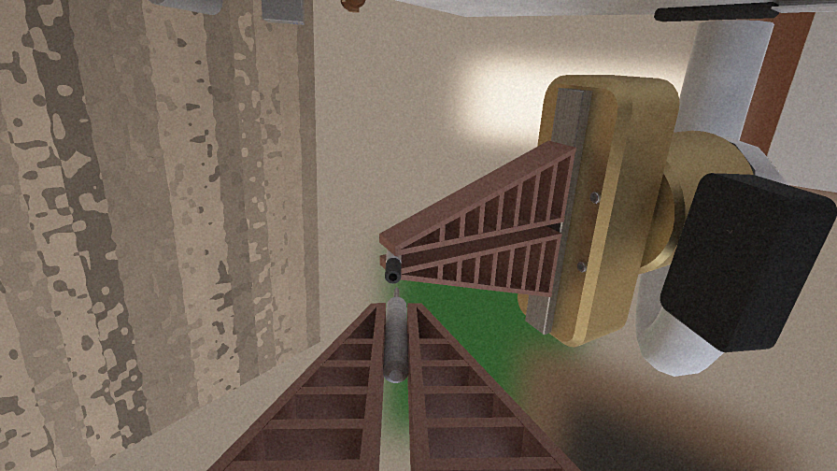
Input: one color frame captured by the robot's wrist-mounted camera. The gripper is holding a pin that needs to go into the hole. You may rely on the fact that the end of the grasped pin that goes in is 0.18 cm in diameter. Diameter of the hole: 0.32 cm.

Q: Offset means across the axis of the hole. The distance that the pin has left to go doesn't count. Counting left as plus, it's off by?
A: -1 mm

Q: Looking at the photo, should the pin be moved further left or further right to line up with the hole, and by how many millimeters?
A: Further left, 1 mm

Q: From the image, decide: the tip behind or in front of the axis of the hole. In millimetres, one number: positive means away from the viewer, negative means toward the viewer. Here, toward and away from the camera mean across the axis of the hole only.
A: -1

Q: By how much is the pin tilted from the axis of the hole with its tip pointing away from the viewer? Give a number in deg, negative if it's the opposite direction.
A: 6.0

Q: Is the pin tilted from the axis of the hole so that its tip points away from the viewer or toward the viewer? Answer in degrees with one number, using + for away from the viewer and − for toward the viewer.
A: 6.0

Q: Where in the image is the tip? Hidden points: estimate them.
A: [396, 287]

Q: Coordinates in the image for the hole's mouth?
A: [392, 277]

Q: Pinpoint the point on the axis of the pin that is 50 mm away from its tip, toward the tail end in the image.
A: [395, 374]

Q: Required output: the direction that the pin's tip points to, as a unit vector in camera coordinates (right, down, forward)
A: [-0.04, -0.29, 0.96]

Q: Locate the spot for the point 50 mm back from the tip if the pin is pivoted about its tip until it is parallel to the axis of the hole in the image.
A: [394, 393]

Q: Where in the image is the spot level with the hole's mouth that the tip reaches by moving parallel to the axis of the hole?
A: [397, 275]
